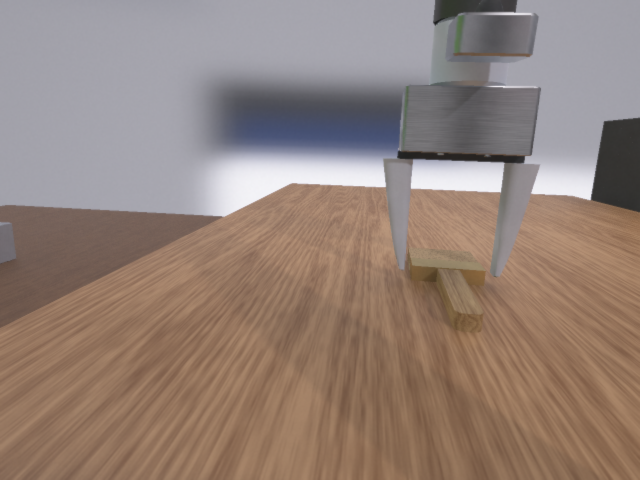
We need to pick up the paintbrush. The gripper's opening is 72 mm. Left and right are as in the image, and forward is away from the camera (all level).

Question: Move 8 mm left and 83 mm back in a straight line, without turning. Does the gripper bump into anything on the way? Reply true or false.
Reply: false
